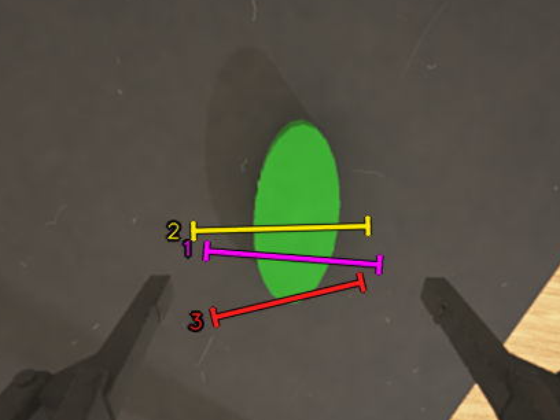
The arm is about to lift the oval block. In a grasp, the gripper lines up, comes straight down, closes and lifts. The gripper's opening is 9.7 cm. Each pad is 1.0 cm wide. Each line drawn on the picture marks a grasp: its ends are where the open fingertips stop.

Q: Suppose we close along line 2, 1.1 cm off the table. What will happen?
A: It's held firmly, and lifts cleanly.
